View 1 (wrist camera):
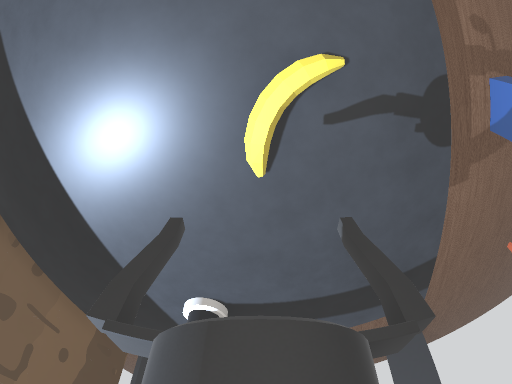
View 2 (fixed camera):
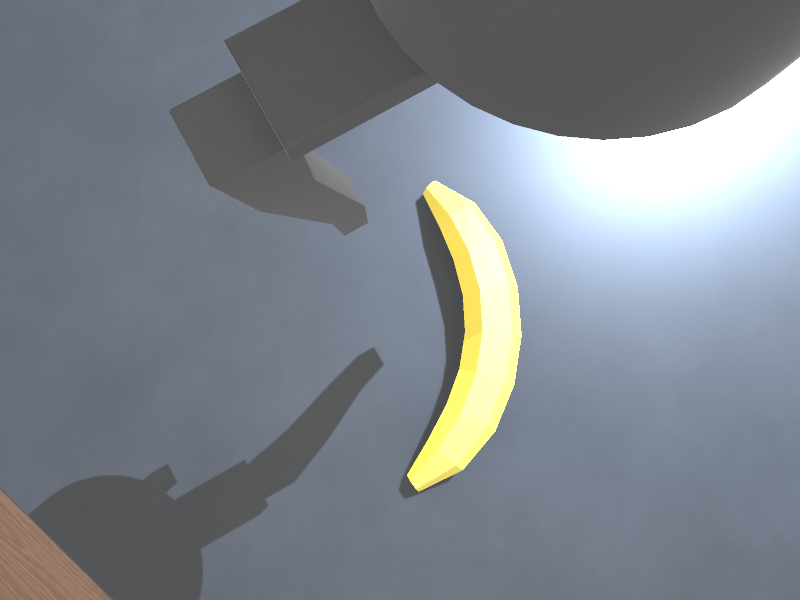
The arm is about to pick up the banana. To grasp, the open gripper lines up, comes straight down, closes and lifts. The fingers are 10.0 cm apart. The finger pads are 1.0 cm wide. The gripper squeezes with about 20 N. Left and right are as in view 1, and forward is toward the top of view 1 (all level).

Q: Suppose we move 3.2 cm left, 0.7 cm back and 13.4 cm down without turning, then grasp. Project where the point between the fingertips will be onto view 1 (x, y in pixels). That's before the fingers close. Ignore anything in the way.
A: (232, 156)

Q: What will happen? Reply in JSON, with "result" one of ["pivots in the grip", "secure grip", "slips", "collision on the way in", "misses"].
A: {"result": "secure grip"}

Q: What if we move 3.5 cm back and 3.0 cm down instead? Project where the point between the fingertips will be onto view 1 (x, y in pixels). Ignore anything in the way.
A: (260, 236)

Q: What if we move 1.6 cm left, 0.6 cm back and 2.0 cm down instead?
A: (238, 214)

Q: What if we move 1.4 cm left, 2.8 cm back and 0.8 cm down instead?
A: (241, 248)

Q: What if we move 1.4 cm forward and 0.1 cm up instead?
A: (261, 206)

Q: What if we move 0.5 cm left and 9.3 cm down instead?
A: (255, 165)

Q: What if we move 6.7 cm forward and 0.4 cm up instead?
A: (262, 118)

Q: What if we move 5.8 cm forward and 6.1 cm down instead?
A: (261, 112)

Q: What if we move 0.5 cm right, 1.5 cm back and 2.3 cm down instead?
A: (267, 221)
